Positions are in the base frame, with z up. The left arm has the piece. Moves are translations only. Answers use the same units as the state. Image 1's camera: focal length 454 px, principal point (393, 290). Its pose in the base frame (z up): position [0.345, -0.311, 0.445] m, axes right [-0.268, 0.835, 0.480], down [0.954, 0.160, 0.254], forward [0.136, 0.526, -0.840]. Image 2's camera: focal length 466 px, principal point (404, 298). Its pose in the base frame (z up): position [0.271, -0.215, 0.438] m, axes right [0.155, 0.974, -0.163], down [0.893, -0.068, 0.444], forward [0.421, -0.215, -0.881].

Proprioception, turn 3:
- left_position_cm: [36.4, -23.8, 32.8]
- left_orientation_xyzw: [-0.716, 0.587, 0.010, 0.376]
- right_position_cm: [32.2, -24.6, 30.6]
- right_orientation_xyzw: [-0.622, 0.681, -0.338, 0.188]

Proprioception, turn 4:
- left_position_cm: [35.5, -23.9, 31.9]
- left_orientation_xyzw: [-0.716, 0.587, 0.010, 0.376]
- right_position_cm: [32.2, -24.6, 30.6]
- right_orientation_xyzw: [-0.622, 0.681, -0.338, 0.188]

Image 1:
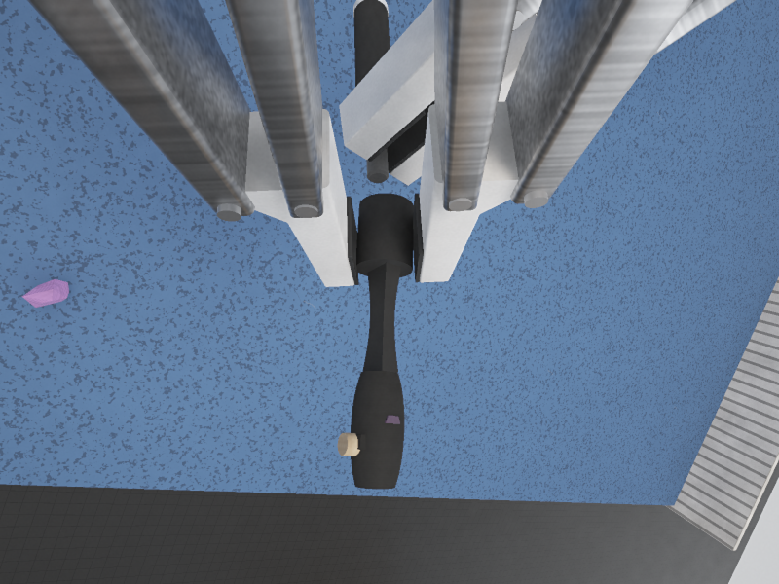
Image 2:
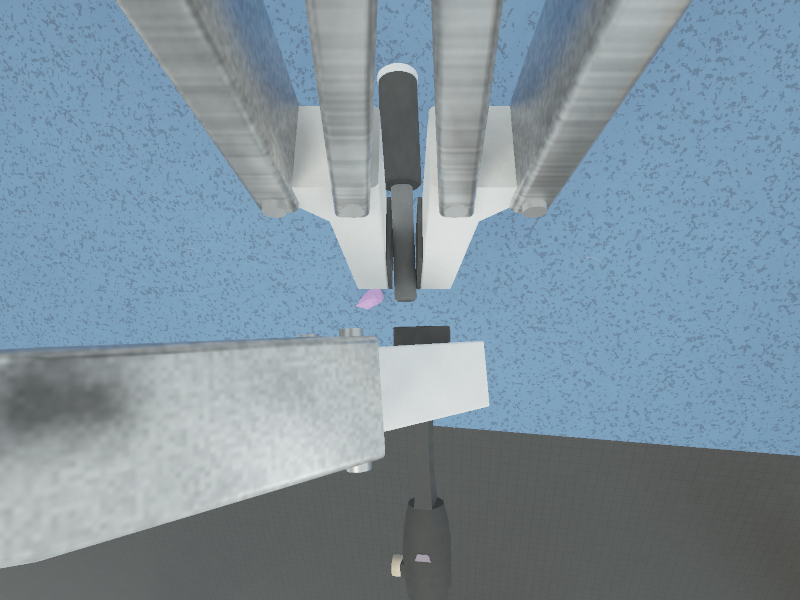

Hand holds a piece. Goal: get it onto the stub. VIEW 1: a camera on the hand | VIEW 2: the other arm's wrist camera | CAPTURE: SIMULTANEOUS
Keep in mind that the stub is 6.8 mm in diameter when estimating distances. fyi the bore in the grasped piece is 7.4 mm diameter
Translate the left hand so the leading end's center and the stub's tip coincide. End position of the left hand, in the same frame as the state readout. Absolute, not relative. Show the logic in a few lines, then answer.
Now at [35.5, -23.9, 31.9]
Move by [-0.8, -0.4, -0.3]
x: 35.5 - 0.8 = 34.7
y: -23.9 - 0.4 = -24.3
z: 31.9 - 0.3 = 31.6
So: [34.7, -24.3, 31.6]
